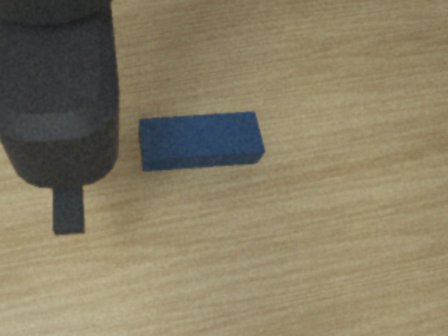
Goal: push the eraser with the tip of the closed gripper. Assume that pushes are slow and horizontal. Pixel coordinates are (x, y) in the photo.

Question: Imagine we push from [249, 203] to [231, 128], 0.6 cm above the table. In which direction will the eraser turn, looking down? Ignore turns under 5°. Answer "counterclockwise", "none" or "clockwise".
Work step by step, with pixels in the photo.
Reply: In the photo, it goes mostly up.
The center of mass is at [198, 141].
The push's line passes right of the center of mass.
Pushing up, right of the center of mass, turns it counterclockwise.
Answer: counterclockwise
